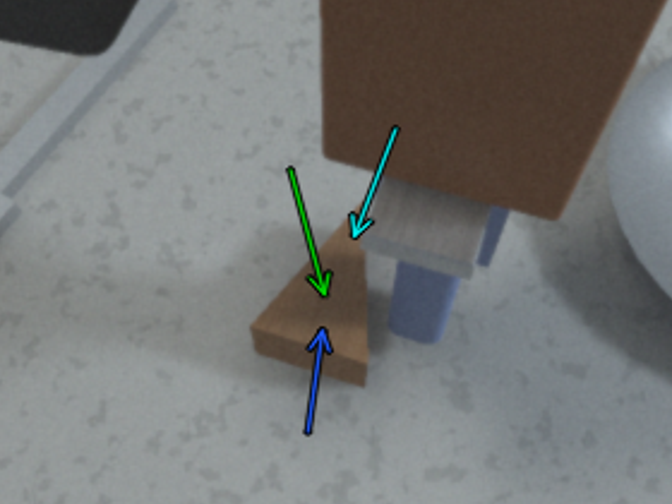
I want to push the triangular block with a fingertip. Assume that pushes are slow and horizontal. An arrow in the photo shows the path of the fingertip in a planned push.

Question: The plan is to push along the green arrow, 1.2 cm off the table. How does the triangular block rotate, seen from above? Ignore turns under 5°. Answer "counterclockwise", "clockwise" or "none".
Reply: clockwise
